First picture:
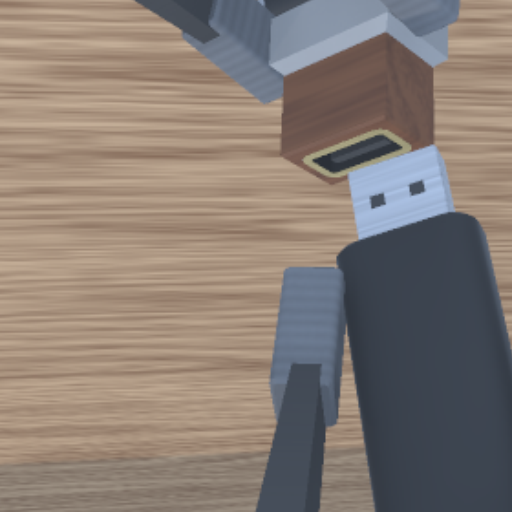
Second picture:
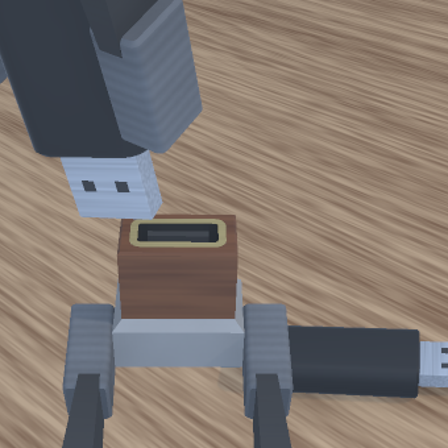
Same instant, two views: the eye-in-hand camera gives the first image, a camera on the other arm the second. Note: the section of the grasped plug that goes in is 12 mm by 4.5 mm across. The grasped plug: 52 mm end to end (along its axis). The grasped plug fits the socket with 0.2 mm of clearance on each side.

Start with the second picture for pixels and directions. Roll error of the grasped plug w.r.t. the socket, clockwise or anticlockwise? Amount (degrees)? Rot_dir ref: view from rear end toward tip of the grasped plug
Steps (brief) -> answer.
Across its tip, its midline runs from (85, 209) to (158, 211)
Matched to the socket, that would run from (82, 216) to (160, 204)
So it's rolled about 19° clockwise
Final answer: 19° clockwise
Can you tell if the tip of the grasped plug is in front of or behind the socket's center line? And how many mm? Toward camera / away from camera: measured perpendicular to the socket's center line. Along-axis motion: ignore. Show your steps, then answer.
The second picture: tip at (121, 210), socket at (178, 232)
The first picture: tip at (396, 166), socket at (356, 154)
Let g be the gap along the axis, d the offset away from the second picture's camera, and s the offset to the right in the second picture
s ≈ -8.4 mm
In the second picture it looks 3.4 mm out along the axis: 0.81 g + 0.58 d + 0.02 s = 3.4
In the first picture it looks 5.1 mm across the axis (right is positive): 0.69 d - 0.73 s = 5.1
Solving: g = 5.5 mm, d = -1.5 mm
Final answer: 1.5 mm in front
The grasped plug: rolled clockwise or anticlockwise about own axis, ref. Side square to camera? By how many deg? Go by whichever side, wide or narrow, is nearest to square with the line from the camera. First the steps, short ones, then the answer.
Across its tip, its midline runs from (85, 209) to (158, 211)
Square to the camera, that would run from (82, 221) to (160, 199)
So it's rolled about 32° clockwise
Final answer: 32° clockwise
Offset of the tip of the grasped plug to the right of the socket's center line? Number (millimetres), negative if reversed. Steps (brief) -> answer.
Tip at (121, 210), socket at (178, 232)
Gap along the axis ≈ 5.4 mm
Pushed straight in, it lands at (123, 240)
Its miss has a component of 54.9 px to the left
Scale that way ≈ 6.5 px/mm
Offset = 54.9 / 6.5 = 8.4 mm
Final answer: -8.4
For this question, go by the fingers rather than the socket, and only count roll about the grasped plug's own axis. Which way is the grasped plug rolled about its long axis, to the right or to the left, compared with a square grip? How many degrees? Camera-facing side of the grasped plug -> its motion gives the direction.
17° right
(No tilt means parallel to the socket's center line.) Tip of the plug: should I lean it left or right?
Left.
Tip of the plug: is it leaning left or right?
Right.
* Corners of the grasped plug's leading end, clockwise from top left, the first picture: (346, 171), (434, 142), (444, 160), (359, 188)
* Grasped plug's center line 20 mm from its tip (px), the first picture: (421, 300)
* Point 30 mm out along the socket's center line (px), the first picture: (352, 362)
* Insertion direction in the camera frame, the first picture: [-0.01, -0.93, 0.36]
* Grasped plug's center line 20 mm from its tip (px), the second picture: (83, 85)
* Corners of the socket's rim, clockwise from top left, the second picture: (138, 223), (218, 223), (218, 242), (137, 242)
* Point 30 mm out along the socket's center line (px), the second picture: (175, 44)
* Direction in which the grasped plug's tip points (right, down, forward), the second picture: [0.19, 0.71, 0.67]
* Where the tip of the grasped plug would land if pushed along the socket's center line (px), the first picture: (396, 129)
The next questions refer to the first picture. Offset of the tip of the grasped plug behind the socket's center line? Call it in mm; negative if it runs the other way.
-6.8
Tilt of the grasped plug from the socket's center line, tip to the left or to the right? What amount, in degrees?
9° left
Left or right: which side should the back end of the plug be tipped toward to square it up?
Left
